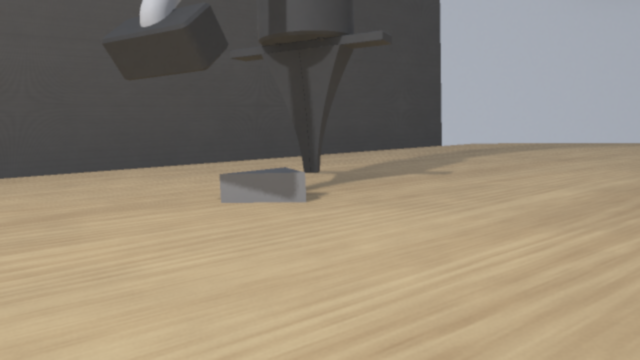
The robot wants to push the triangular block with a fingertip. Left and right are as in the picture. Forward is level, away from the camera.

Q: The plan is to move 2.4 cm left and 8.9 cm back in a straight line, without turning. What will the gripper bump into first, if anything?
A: The triangular block
